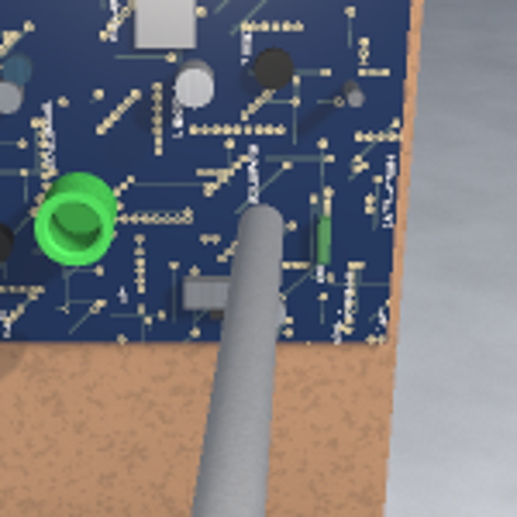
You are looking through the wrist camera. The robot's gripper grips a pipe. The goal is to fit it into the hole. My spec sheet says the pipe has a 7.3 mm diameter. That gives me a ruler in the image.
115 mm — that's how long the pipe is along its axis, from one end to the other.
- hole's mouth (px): x=73, y=229
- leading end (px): x=261, y=226
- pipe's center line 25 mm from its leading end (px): x=254, y=284
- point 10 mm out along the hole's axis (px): x=68, y=248
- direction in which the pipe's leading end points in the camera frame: [0.08, -0.44, 0.90]
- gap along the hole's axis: 29.8 mm
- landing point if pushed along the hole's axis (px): x=255, y=172
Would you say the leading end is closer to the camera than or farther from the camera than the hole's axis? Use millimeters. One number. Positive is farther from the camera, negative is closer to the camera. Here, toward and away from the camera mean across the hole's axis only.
-15.3
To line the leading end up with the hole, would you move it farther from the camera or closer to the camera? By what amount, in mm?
15.3 mm farther
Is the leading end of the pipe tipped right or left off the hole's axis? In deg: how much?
4 degrees right
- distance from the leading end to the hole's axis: 35.9 mm
